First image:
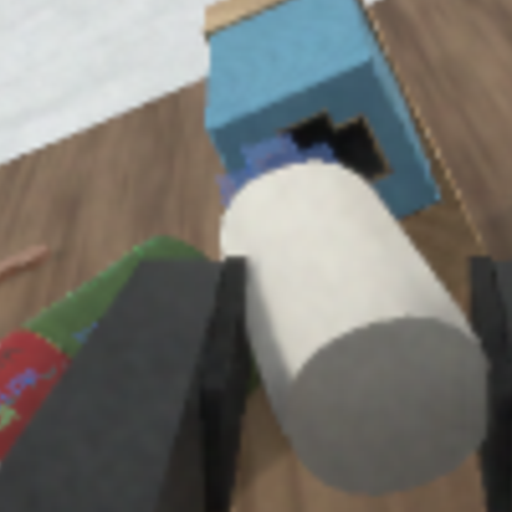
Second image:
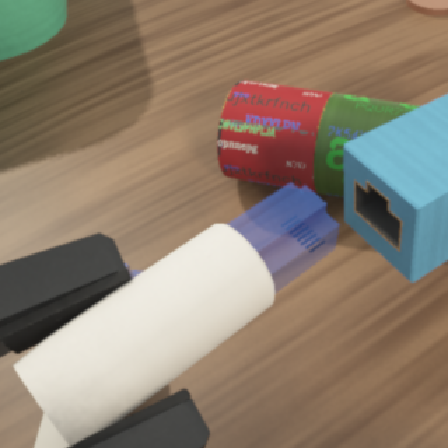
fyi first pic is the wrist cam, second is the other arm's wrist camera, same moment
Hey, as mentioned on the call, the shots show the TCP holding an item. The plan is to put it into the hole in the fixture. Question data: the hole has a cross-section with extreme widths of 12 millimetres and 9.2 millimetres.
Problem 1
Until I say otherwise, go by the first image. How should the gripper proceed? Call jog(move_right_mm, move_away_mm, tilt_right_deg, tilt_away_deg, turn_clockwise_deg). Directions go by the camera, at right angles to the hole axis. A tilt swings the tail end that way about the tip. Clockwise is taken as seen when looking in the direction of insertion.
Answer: jog(4.9, 2.0, -7, 3, -9)
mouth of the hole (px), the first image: (324, 167)
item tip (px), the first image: (279, 188)
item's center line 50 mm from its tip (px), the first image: (381, 387)
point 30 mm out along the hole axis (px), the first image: (344, 277)
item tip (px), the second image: (314, 215)
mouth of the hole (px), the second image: (377, 215)
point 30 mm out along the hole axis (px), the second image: (230, 300)
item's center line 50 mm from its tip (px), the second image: (62, 395)
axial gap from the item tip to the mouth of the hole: 10.4 mm
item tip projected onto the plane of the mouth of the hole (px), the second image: (362, 188)
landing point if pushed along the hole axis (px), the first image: (277, 155)
